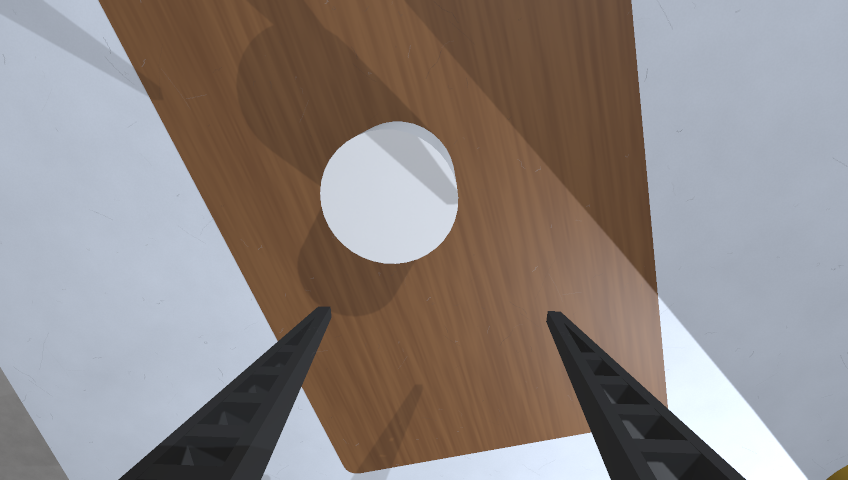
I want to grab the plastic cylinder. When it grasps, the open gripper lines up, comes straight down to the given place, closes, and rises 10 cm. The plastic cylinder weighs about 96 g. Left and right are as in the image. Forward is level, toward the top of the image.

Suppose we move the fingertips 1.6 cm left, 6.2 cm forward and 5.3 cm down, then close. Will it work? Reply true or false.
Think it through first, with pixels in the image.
Open fingertips: (314, 123) and (493, 123)
Their height above the table: 2.2 cm
Way in: clear.
The fingers overlap it by 1.9 cm from their tips.
They only catch its edge, so the first finger pushes it aside.
Answer: false

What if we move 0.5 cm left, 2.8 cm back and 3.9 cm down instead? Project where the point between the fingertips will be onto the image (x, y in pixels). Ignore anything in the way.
(427, 318)
